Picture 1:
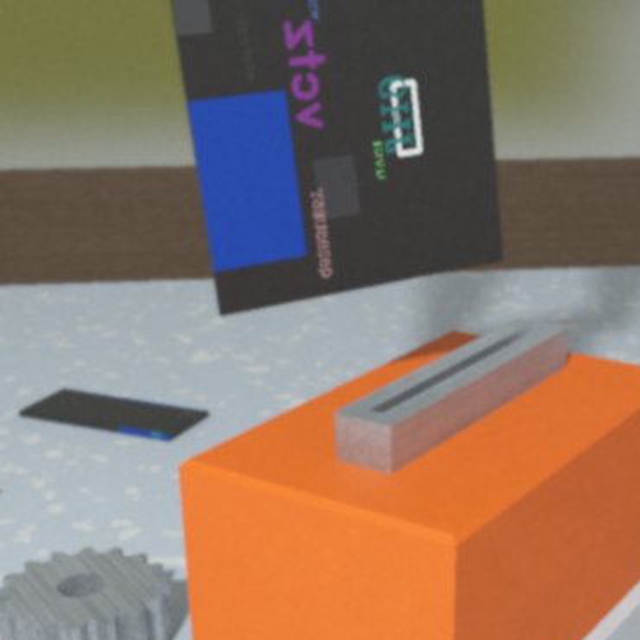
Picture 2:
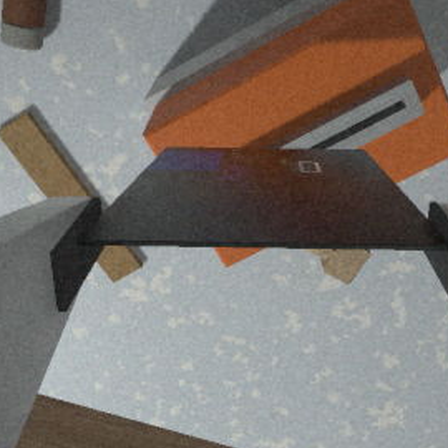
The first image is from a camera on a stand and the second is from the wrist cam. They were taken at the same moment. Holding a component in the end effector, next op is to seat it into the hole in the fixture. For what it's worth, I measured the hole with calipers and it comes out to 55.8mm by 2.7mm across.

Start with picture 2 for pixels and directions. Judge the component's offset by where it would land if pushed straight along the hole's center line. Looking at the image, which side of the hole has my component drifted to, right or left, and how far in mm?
Left, 14.6 mm
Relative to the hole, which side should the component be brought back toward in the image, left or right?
Right
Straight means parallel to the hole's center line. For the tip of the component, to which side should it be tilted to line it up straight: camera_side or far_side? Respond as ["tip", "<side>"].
["tip", "camera_side"]
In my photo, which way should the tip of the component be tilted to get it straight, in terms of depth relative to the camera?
Toward the camera
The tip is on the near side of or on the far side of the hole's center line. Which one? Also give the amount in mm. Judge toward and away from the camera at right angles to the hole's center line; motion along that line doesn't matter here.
near side, 9.1 mm
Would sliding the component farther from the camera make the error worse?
No
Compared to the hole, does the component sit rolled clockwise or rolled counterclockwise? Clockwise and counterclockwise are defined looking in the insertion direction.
clockwise
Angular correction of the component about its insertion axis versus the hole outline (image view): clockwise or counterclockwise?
counterclockwise
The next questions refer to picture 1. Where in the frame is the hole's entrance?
(462, 365)
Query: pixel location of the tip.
(368, 287)
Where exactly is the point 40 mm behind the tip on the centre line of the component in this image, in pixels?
(340, 38)
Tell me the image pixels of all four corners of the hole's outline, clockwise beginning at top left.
(368, 409), (528, 325), (540, 328), (382, 413)
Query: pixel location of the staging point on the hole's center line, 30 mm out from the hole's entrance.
(467, 195)
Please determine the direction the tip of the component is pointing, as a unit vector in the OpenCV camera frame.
[0.11, 0.94, 0.33]
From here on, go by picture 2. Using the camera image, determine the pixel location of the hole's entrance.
(318, 148)
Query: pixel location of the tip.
(265, 149)
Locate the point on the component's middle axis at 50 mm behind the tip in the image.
(264, 190)
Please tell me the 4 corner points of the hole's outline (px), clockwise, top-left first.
(234, 186), (403, 99), (406, 107), (238, 194)
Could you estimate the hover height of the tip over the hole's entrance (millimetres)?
15.4 mm
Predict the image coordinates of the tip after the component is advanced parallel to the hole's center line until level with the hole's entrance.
(262, 134)
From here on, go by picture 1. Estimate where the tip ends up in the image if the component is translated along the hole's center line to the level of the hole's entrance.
(369, 372)
